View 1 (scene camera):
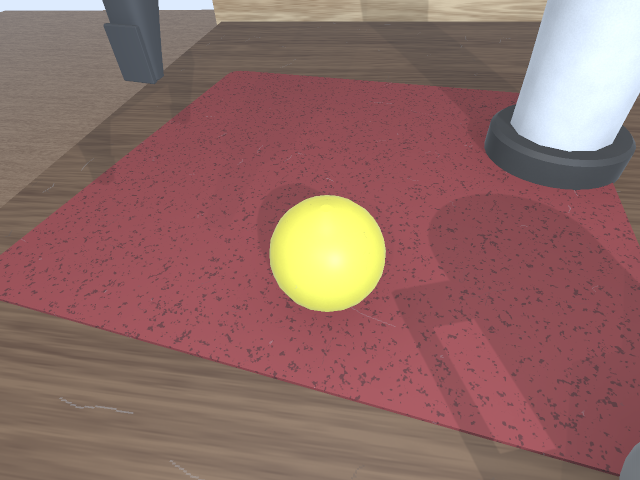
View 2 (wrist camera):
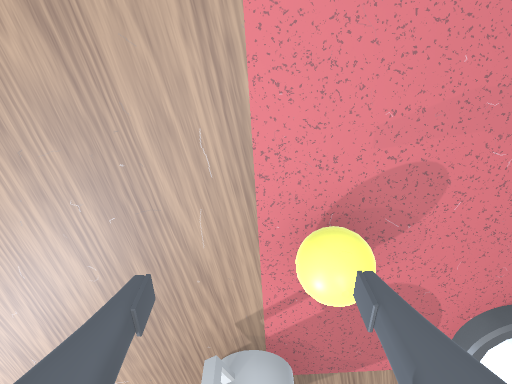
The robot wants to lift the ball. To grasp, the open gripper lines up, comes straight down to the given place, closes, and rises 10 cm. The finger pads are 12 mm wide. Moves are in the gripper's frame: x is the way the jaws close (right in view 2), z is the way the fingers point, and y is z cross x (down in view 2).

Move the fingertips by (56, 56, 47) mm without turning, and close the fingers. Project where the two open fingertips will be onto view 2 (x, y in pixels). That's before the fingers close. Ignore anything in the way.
(287, 300) and (412, 298)

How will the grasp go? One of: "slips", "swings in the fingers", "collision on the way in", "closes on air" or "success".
closes on air

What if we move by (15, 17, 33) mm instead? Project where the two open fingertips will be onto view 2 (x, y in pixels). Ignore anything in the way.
(209, 264) and (360, 261)

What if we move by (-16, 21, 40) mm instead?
(150, 263) and (293, 261)

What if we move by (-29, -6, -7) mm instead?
(57, 288) and (276, 285)

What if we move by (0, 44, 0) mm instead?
(169, 366) and (341, 362)
